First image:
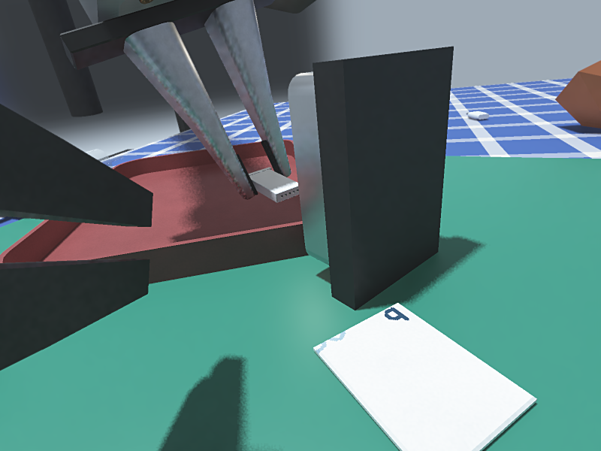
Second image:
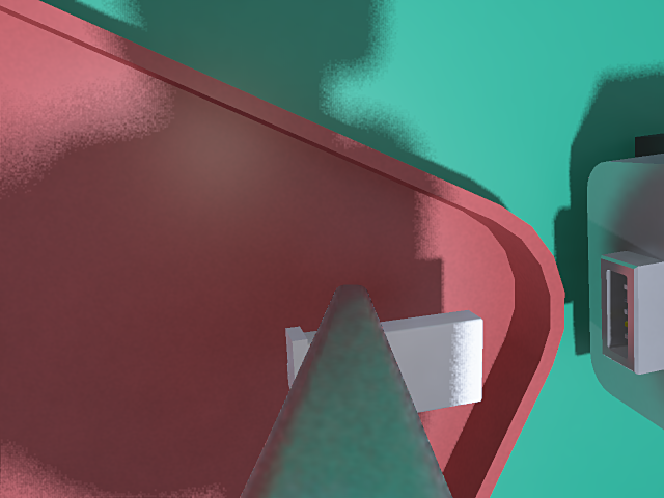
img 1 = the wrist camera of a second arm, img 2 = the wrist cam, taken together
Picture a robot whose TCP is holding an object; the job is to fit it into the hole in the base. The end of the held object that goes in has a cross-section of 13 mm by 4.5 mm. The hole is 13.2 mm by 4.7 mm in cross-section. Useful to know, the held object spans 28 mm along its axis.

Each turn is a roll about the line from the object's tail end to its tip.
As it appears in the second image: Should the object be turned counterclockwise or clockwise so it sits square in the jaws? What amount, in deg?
Clockwise, 11°
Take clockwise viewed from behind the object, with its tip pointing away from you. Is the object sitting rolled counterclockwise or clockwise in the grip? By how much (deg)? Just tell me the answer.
Counterclockwise, 11°
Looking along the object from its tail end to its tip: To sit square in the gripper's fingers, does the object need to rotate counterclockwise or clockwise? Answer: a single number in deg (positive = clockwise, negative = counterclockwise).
11
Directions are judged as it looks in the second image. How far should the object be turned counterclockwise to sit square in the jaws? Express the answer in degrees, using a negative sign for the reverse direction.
-11
